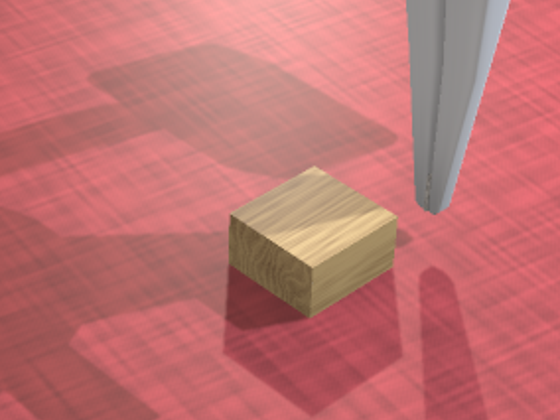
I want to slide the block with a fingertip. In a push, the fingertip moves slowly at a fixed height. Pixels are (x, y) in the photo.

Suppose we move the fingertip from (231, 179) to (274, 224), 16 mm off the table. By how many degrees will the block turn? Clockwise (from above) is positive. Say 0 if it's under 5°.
-17
